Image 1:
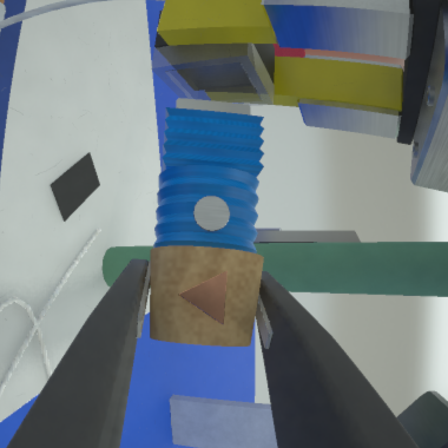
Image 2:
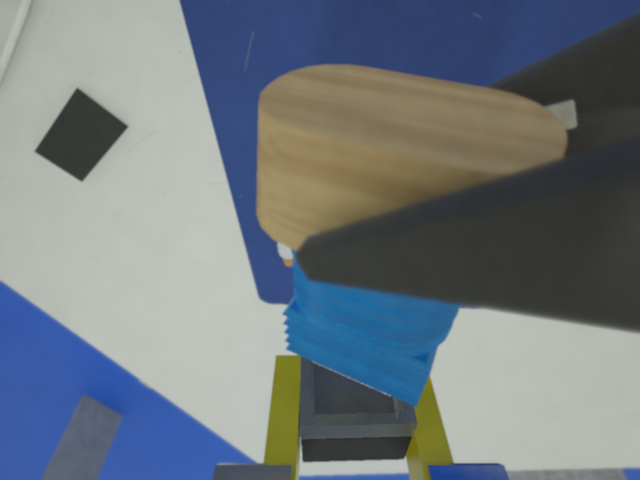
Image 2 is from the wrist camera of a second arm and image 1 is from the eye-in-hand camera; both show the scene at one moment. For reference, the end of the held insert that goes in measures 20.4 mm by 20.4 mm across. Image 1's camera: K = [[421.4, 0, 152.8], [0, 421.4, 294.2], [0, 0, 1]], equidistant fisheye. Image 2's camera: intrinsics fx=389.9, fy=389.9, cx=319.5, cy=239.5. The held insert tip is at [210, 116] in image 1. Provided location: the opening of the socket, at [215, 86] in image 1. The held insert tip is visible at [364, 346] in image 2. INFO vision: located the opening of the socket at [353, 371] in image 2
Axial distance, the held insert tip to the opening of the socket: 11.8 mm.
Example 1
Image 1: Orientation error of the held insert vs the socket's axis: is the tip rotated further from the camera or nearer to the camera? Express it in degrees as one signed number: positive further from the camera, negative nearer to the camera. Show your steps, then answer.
If it were straight, the held insert would be seen about 64° from end-on
It's seen about 63° from end-on
Its rear end leans 64 - 63 = 1° nearer to the camera, so its tip points further from the camera
Answer: 1

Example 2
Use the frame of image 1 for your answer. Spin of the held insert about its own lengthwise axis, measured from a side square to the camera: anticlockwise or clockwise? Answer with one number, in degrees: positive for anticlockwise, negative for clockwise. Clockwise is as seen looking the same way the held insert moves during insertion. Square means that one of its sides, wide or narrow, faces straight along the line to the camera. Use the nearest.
-5

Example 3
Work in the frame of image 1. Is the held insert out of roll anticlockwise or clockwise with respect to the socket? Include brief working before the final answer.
Across its tip, its midline runs from [177, 113] to [242, 119]
Matched to the socket, that would run from [180, 120] to [241, 112]
So it's rolled about 27° clockwise
Answer: clockwise

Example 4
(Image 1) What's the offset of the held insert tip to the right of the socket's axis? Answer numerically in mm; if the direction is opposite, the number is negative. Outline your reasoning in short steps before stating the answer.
Tip at [210, 116], socket at [215, 86]
Gap along the axis ≈ 11.8 mm
Pushed straight in, it lands at [213, 82]
Its miss has a component of 2.9 px to the left
Scale that way ≈ 3.27 px/mm
Offset = 2.9 / 3.27 = 0.9 mm
Answer: -0.9

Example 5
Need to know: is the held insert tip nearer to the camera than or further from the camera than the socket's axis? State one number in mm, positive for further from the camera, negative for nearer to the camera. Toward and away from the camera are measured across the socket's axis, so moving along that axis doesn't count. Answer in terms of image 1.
-2.0

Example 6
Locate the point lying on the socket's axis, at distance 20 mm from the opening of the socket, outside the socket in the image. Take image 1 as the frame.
[210, 143]

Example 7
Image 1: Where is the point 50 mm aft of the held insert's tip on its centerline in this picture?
[201, 284]

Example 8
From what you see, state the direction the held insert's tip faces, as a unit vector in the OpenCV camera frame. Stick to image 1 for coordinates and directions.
[0.08, -1.00, 0.03]

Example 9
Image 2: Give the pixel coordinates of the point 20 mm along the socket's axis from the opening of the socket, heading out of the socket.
[358, 327]

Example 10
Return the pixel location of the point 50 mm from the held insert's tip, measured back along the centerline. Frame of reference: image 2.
[389, 190]

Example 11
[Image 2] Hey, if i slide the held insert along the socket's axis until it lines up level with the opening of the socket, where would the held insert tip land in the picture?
[361, 371]

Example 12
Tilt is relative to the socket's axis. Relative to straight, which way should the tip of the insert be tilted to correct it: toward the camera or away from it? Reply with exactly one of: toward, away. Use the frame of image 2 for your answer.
toward

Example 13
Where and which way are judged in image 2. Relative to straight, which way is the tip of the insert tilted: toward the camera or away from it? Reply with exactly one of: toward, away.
away
